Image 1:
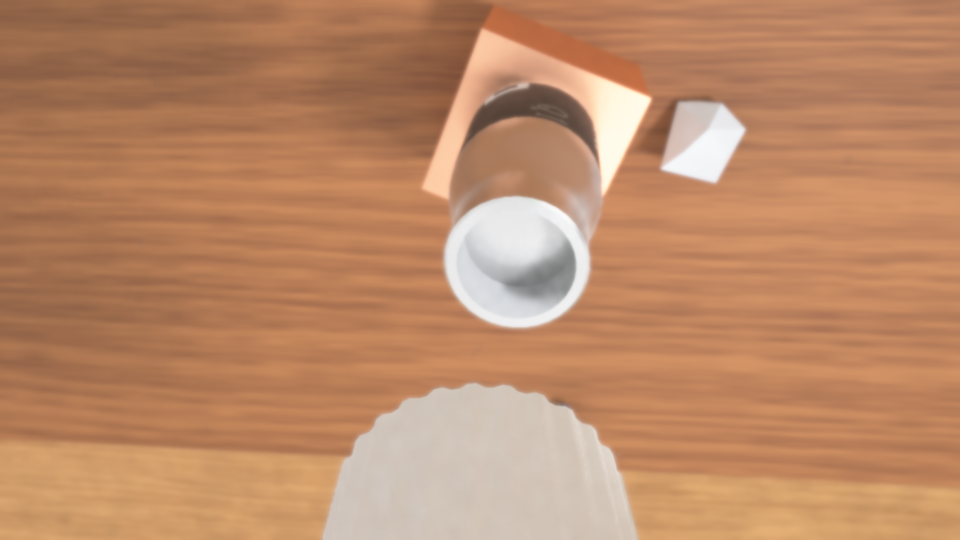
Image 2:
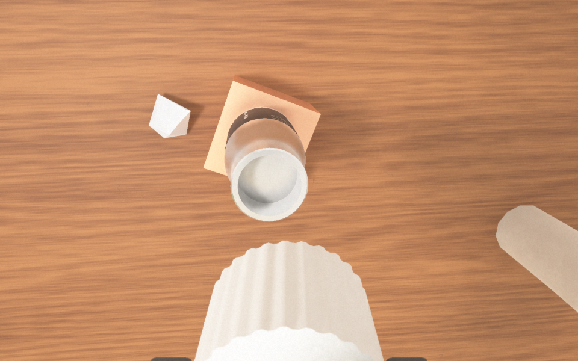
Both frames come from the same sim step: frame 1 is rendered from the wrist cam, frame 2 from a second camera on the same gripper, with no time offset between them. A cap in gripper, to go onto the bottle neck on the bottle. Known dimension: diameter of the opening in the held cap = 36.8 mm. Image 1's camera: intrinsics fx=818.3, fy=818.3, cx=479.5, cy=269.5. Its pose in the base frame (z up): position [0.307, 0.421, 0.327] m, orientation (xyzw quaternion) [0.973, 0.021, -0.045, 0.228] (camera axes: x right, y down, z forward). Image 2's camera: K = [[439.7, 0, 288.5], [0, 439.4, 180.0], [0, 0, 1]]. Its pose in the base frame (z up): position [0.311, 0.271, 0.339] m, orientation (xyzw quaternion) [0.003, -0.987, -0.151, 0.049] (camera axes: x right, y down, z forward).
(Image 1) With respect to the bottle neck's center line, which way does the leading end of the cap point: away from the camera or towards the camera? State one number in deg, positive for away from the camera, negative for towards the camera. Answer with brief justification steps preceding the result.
If it were straight, the cap would be seen about 43° from end-on
It's seen about 38° from end-on
Its back end leans 43 - 38 = 5° towards the camera, so its leading end points away from the camera
=> 5
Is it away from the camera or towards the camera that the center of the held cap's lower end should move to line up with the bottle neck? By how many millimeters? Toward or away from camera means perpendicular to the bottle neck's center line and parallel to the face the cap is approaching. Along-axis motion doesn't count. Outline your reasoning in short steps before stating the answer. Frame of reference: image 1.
Image 1: leading end at (480, 510), bottle neck at (516, 266)
Image 2: leading end at (288, 308), bottle neck at (269, 186)
Let g be the gap along the axis, d the offset away from image 1's camera, and s the offset to the right in image 1
s ≈ -0.6 mm
In image 1 it looks 35.2 mm out along the axis: 0.44 g + 0.9 d = 35.2
In image 2 it looks 32.9 mm out along the axis: 0.32 g - 0.92 d - 0.24 s = 32.9
Solving: g = 89.3 mm, d = -4.5 mm
=> 4.5 mm away
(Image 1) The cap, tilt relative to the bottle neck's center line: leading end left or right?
Left
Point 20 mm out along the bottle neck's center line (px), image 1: (510, 305)
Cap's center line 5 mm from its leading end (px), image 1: (480, 533)
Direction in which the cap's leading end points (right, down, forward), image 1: [0.00, -0.37, 0.93]
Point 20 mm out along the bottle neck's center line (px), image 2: (272, 201)
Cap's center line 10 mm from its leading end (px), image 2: (288, 335)
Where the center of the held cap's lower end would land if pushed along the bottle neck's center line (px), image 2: (270, 196)
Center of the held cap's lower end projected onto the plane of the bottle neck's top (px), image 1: (516, 248)
